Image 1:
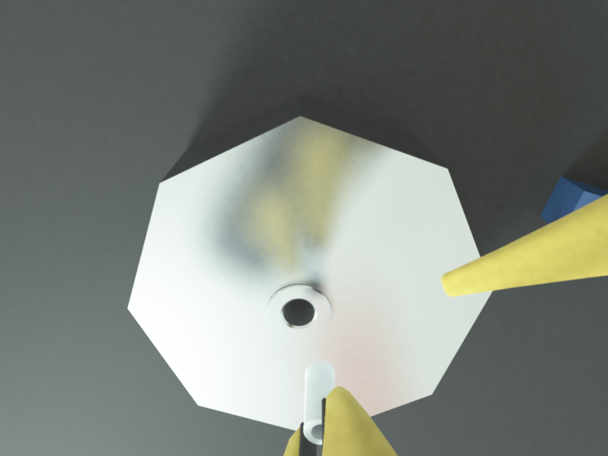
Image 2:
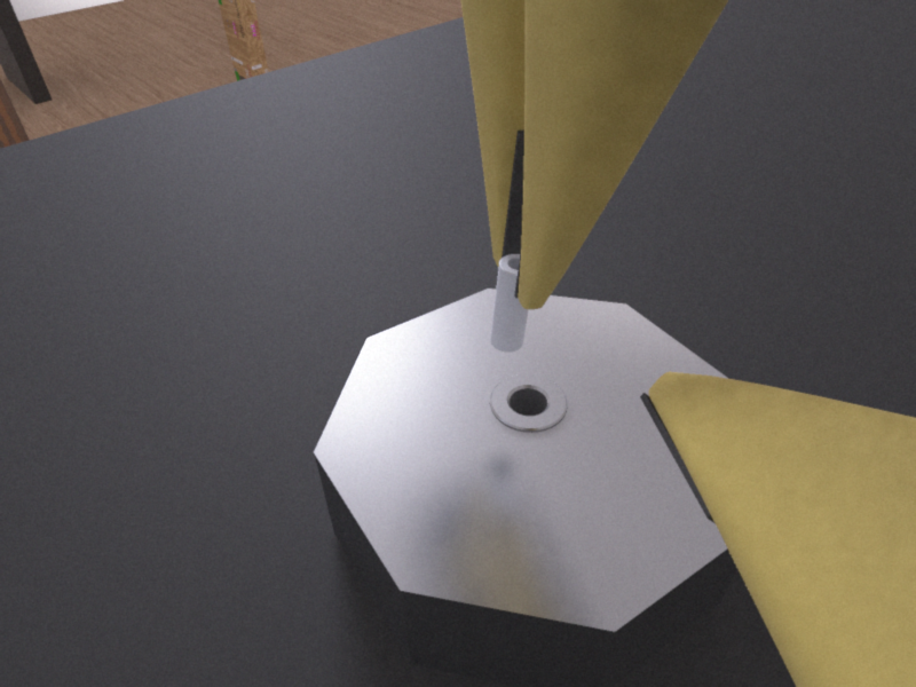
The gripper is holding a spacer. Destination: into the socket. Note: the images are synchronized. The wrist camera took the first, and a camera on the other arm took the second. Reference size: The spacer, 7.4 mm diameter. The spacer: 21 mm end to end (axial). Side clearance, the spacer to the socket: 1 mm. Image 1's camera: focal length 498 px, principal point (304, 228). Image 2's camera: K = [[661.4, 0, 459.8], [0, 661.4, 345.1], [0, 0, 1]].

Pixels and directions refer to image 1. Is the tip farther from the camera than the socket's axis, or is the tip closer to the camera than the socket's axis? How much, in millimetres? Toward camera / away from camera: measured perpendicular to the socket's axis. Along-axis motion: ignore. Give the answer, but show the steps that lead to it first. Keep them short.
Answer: Image 1: tip at (320, 372), socket at (298, 313)
Image 2: tip at (506, 340), socket at (528, 400)
Let g be the gap along the axis, d the offset away from image 1's camera, and s the offset to the right in image 1
s ≈ 5.3 mm
In image 1 it looks 14.9 mm out along the axis: 0.55 g + 0.83 d - 0.03 s = 14.9
In image 2 it looks -5.9 mm across the axis (right is positive): -0.89 d - 0.46 s = -5.9
Solving: g = 21.5 mm, d = 3.9 mm
Answer: Farther, 3.9 mm
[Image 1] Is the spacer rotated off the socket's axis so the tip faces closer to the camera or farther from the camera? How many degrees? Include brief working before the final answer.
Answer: If it were straight, the spacer would be seen about 40° from end-on
It's seen about 36° from end-on
Its rear end leans 40 - 36 = 4° closer to the camera, so its tip points farther from the camera
Answer: Farther, 4°
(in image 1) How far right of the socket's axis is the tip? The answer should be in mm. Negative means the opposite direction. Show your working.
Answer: Tip at (320, 372), socket at (298, 313)
Gap along the axis ≈ 21.4 mm
Pushed straight in, it lands at (317, 324)
Its miss has a component of 17.9 px right
Scale that way ≈ 3.4 px/mm
Offset = 17.9 / 3.4 = 5.3 mm
Answer: +5.3
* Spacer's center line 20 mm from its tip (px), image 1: (320, 429)
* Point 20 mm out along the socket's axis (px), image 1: (299, 357)
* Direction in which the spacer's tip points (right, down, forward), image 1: [0.02, -0.34, 0.94]
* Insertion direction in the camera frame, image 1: [-0.01, -0.40, 0.92]
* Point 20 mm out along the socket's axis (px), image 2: (533, 339)
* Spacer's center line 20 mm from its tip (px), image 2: (517, 267)
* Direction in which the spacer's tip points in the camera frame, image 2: [-0.06, 0.74, 0.67]
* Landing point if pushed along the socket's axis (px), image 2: (503, 406)
